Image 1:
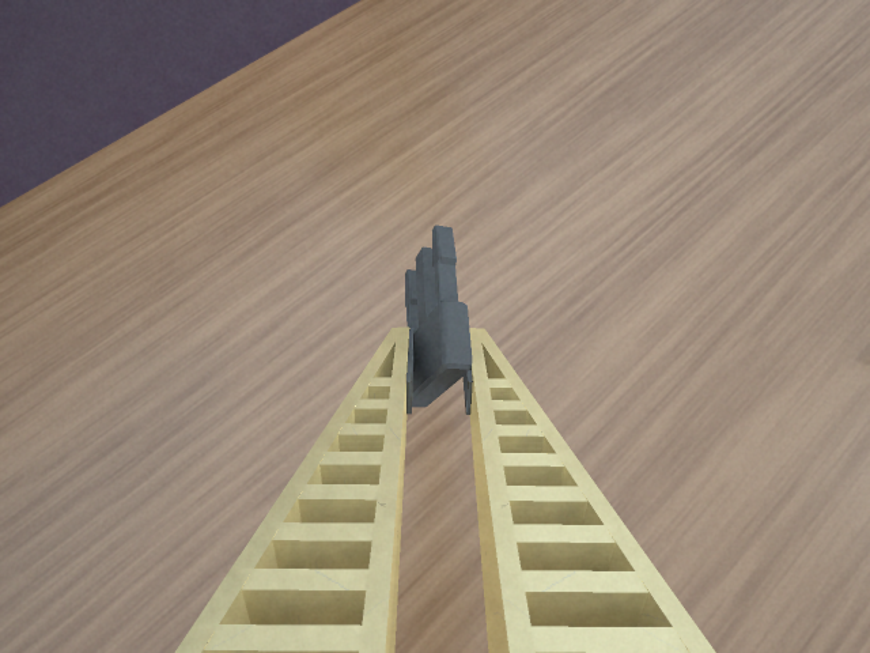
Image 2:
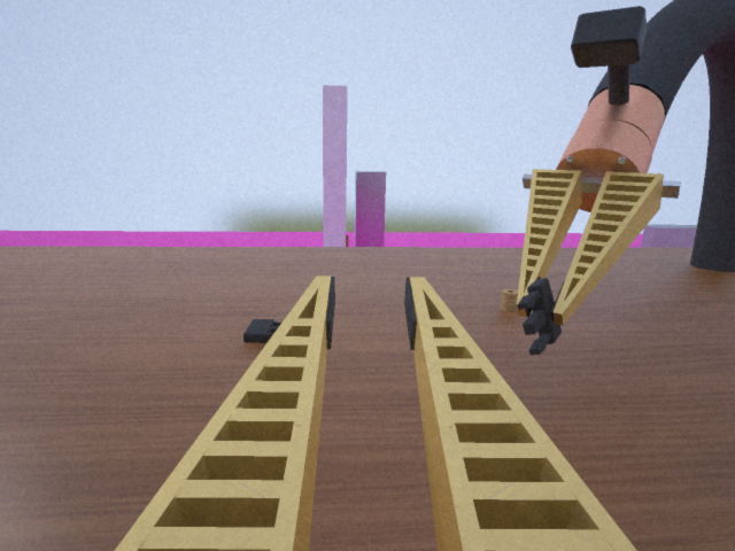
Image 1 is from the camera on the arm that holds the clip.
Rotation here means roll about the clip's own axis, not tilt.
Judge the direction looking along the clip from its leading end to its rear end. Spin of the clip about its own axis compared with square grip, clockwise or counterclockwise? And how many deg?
Counterclockwise, 20°
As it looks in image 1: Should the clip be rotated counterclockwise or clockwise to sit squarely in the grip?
Counterclockwise
